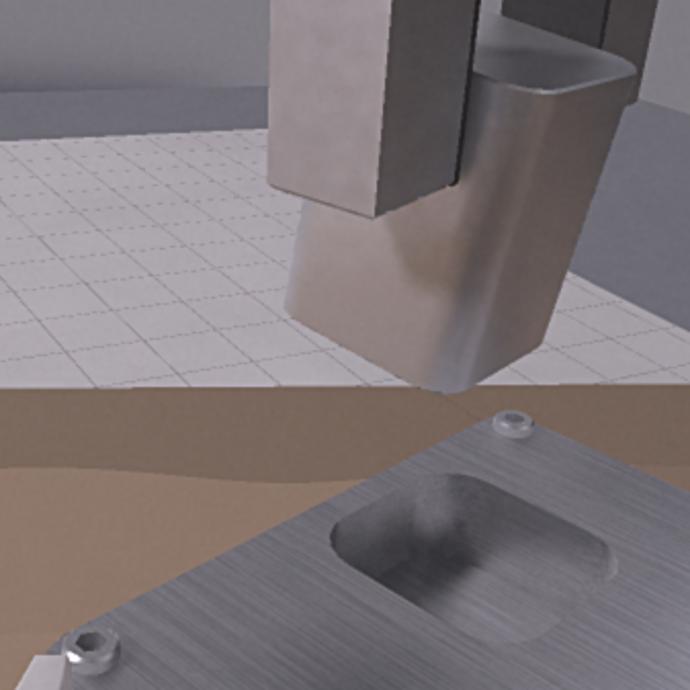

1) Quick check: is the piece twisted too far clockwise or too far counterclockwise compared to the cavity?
counterclockwise

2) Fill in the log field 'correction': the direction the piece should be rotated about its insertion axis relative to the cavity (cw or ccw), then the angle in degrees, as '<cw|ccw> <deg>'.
cw 4

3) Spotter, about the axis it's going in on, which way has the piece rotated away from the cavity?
Counterclockwise

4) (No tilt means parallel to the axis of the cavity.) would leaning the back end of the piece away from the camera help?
yes

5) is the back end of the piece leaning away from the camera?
no

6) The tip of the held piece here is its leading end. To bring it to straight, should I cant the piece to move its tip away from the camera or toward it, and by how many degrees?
Tip toward the camera, 4°

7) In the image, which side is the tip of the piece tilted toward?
Left

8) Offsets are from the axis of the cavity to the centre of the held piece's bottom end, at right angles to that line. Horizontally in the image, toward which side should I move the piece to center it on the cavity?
The right.

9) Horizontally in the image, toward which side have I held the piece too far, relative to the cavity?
The left.
